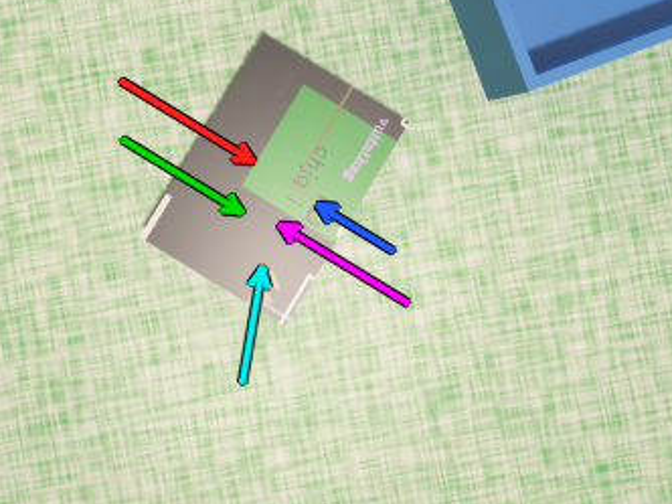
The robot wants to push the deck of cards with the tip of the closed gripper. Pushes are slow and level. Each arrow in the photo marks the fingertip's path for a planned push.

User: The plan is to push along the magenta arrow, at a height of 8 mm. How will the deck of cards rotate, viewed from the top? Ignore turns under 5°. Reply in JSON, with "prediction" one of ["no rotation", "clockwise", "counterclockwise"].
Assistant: {"prediction": "clockwise"}
